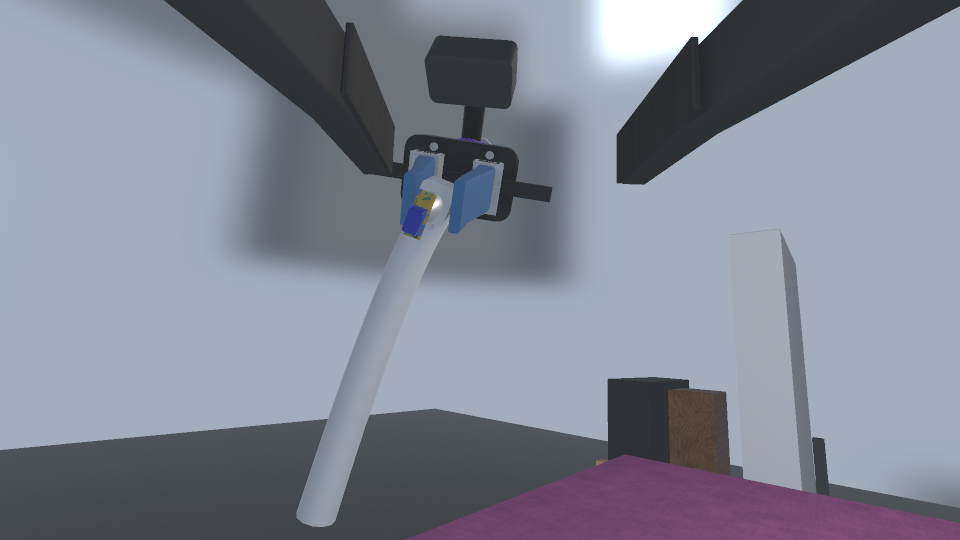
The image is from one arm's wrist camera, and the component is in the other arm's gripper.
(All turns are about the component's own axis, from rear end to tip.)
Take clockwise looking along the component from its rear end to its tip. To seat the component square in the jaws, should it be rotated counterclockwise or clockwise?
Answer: clockwise
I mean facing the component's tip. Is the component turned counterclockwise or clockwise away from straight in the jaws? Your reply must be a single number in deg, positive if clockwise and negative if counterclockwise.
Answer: +14
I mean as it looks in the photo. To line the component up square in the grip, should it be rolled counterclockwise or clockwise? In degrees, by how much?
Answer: 14 deg counterclockwise
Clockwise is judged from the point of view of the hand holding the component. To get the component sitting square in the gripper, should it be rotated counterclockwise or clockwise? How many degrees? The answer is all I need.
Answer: 14 deg clockwise
